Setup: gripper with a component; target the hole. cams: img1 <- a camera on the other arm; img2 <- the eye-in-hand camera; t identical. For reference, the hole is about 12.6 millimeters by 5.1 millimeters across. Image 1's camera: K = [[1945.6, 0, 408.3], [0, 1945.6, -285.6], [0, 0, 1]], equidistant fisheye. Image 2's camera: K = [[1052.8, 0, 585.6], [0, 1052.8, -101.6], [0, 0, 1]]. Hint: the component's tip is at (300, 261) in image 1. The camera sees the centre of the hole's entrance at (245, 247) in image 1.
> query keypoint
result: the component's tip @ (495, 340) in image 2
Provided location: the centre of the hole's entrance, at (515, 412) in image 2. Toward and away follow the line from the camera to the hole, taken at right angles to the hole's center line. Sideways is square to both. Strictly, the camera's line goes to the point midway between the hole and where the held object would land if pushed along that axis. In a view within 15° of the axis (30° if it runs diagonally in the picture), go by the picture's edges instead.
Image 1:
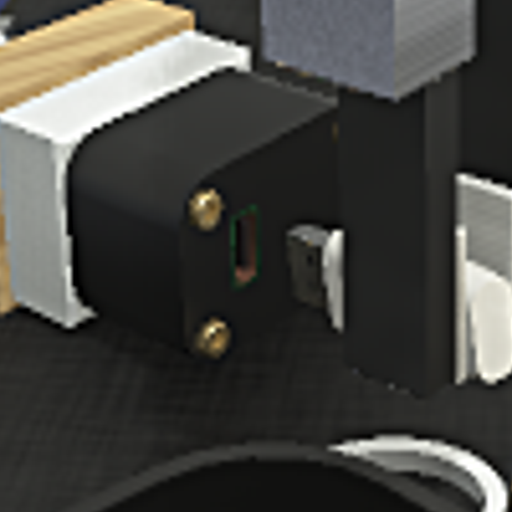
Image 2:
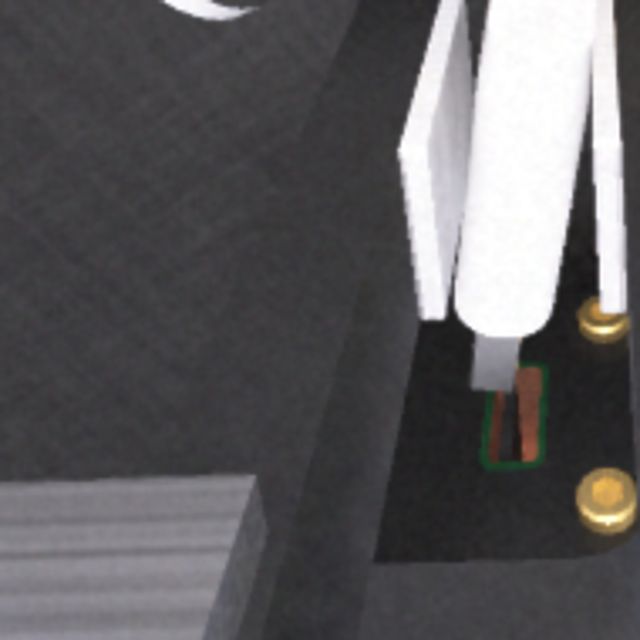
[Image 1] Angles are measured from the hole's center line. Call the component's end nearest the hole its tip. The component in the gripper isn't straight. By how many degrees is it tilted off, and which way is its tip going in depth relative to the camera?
13°, tip away from the camera
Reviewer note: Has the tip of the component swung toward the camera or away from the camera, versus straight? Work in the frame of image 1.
The tip has swung 13° away from the camera.
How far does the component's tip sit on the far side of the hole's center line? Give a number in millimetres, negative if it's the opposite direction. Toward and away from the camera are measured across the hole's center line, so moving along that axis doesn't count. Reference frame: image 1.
+0.8
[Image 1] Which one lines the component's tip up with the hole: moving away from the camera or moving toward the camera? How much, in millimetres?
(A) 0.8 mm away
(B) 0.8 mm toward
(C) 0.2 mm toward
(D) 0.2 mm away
B
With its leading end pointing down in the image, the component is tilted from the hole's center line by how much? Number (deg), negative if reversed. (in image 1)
+1
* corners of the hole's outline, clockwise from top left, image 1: (233, 220), (254, 208), (257, 274), (237, 286)
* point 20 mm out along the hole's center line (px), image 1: (339, 284)
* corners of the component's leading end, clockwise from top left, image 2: (479, 292), (520, 296), (513, 393), (468, 390)
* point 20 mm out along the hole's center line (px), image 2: (502, 266)
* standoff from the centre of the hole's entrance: 10.7 mm
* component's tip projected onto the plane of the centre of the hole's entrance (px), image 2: (502, 416)
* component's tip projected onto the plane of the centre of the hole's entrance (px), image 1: (251, 242)
